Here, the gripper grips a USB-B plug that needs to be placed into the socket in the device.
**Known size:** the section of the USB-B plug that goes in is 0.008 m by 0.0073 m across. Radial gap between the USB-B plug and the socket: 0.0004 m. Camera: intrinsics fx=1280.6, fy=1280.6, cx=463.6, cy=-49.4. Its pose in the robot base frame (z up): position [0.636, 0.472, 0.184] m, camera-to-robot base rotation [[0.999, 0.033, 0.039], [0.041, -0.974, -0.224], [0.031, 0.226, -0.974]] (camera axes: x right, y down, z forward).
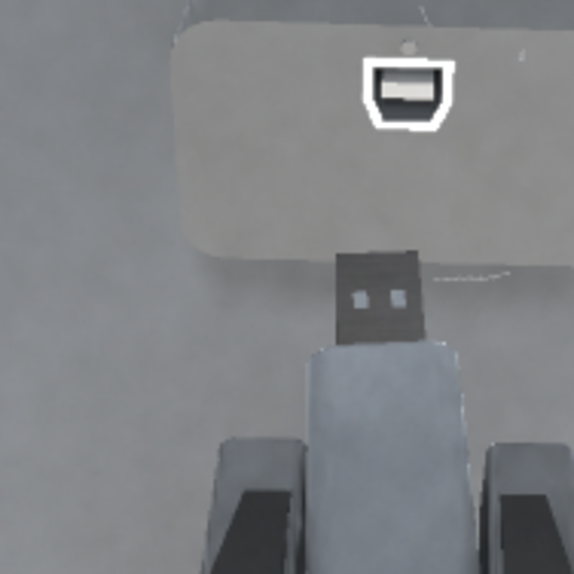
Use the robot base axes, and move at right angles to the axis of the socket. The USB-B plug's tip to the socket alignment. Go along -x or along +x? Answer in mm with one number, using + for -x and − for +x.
-3
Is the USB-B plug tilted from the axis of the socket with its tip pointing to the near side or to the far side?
Near side
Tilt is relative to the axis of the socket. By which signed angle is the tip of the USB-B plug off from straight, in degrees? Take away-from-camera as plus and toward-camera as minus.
-11°
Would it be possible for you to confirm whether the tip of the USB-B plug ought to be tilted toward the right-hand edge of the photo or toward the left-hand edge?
It ought to be tilted toward the right-hand edge.
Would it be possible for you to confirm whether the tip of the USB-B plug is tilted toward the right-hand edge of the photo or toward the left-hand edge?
It is tilted toward the left-hand edge.
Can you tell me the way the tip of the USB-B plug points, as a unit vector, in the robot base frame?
[-0.09, 0.42, -0.91]
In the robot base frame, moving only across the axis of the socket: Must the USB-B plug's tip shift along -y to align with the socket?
Yes
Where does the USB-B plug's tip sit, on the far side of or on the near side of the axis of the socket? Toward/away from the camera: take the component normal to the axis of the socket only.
Near side
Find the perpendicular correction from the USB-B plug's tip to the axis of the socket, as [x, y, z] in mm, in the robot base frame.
[2.5, -1.2, -0.3]
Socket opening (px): (407, 94)
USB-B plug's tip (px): (376, 274)
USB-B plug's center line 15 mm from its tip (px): (383, 411)
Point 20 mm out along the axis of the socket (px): (404, 194)
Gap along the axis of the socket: 35 mm
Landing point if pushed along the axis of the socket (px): (387, 85)
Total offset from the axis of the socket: 3 mm
